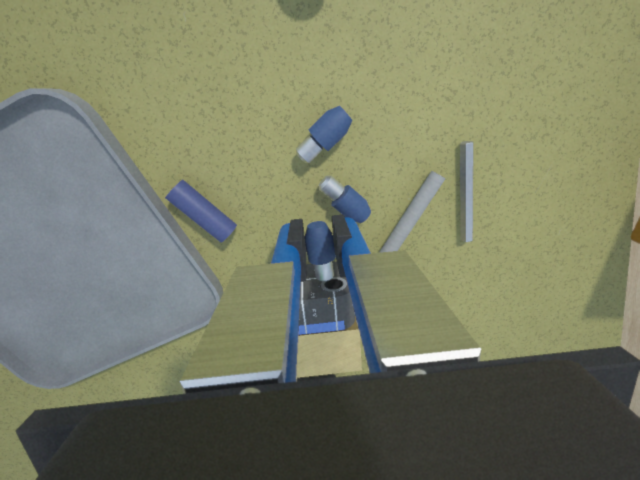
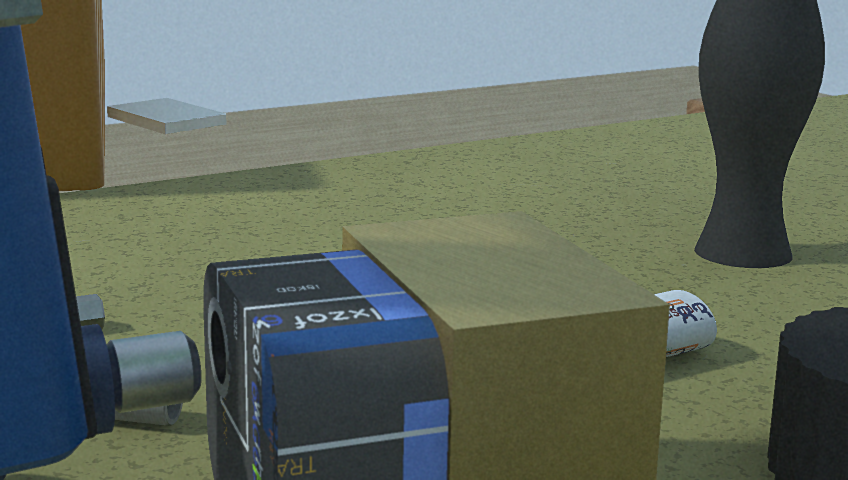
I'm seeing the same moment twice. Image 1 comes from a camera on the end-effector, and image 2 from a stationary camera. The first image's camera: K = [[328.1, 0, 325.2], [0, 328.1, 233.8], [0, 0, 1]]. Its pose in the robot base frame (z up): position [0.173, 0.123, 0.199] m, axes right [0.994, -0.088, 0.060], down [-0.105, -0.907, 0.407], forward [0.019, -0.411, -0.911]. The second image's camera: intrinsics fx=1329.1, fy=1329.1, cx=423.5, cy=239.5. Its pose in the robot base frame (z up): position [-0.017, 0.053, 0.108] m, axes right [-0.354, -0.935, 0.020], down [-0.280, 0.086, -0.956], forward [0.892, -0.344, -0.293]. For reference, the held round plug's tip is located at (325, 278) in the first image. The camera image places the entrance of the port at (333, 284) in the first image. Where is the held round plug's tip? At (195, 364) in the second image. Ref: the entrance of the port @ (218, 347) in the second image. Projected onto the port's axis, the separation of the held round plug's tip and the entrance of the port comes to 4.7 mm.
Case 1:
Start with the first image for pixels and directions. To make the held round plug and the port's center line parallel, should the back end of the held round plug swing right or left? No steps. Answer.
Right
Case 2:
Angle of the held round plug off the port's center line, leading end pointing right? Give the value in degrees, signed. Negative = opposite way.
3
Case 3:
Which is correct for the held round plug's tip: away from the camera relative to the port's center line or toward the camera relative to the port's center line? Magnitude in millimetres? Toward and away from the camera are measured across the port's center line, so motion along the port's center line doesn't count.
Away, 0.4 mm
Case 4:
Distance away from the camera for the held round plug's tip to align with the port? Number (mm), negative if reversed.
-0.4
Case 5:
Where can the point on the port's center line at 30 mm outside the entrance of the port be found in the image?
(330, 239)
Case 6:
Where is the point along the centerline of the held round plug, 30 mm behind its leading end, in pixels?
(317, 233)
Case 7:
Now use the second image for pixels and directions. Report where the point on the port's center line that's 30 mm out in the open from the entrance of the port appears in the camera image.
(22, 369)
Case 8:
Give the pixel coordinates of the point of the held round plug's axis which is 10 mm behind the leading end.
(130, 374)
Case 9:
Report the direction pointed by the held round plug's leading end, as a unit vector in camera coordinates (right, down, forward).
[0.92, -0.11, 0.39]
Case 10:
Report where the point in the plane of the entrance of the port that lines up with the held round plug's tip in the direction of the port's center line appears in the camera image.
(225, 361)
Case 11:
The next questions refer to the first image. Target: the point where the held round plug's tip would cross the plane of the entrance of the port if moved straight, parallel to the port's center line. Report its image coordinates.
(325, 284)
